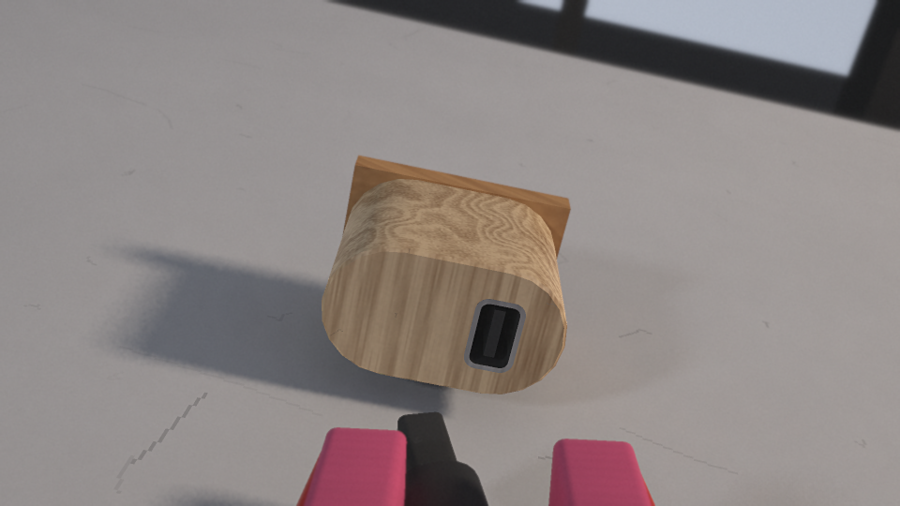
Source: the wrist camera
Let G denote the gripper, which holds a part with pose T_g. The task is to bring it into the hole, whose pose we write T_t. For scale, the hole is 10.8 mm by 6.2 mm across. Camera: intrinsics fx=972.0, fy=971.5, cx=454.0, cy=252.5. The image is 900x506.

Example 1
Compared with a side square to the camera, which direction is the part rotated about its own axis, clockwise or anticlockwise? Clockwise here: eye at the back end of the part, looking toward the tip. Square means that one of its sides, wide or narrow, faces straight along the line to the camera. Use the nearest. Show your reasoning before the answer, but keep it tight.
Across its tip, its midline runs from (396, 447) to (441, 443)
Square to the camera, that would run from (397, 452) to (440, 439)
So it's rolled about 14° clockwise
=> clockwise
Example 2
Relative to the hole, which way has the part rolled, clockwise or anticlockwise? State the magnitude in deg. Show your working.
Across its tip, its midline runs from (396, 447) to (441, 443)
Matched to the hole, that would run from (396, 444) to (440, 446)
So it's rolled about 9° anticlockwise
=> 9° anticlockwise
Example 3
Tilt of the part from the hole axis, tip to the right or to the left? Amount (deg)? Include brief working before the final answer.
Tip at (419, 445)
10 mm back along its center line: (433, 497)
If it were straight, that would be at (413, 496)
The difference has a component of 19.7 px to the right
At about 8.46 px/mm, that's 19.7 / 8.46 = 2.3 mm
Its back end leans asin(2.3 / 10) = 13° that way, so its tip points to the left
=> 13° left
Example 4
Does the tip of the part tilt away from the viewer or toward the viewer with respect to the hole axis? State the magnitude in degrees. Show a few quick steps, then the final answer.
If it were straight, the part would be seen about 36° from end-on
It's seen about 39° from end-on
Its back end leans 39 - 36 = 3° away from the viewer, so its tip points toward the viewer
=> 3° toward
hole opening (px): (494, 336)
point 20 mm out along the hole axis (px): (495, 409)
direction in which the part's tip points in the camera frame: [-0.20, -0.45, 0.87]
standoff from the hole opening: 28.7 mm
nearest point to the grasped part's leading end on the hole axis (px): (496, 448)
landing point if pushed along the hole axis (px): (430, 334)
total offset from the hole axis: 9.9 mm
